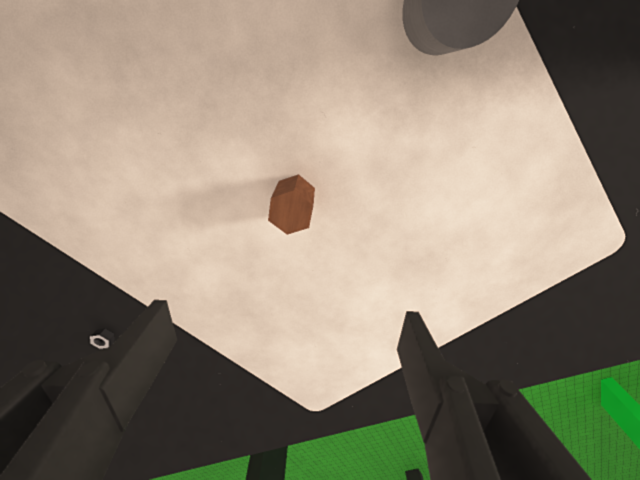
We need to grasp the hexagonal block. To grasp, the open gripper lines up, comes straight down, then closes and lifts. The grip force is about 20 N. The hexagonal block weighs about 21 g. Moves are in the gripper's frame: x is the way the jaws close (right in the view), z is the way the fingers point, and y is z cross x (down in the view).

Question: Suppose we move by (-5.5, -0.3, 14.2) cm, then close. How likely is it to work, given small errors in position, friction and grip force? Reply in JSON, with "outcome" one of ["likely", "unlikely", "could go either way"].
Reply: {"outcome": "unlikely"}

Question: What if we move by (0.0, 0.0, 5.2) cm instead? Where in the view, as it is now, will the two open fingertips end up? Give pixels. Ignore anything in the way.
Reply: (215, 254) and (379, 262)

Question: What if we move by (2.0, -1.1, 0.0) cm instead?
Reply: (219, 302) and (458, 312)

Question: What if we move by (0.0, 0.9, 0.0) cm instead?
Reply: (176, 337) and (397, 347)

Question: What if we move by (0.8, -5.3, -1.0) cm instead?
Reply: (146, 209) and (470, 225)

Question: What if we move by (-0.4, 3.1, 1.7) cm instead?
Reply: (191, 341) and (374, 349)

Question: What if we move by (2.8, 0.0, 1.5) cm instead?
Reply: (249, 299) and (452, 308)
